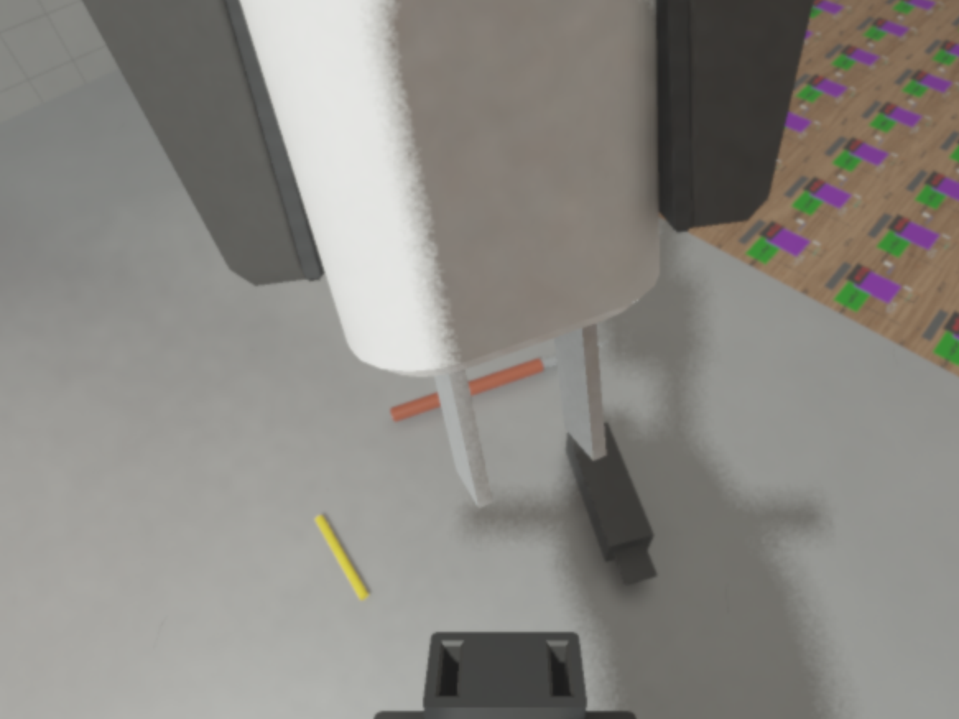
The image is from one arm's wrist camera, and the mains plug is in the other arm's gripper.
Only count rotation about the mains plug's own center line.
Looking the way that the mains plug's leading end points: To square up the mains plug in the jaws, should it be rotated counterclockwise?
No
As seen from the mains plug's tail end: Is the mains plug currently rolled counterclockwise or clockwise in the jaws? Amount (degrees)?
Counterclockwise, 23°
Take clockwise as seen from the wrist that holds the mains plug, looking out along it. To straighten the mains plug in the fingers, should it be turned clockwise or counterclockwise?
Clockwise
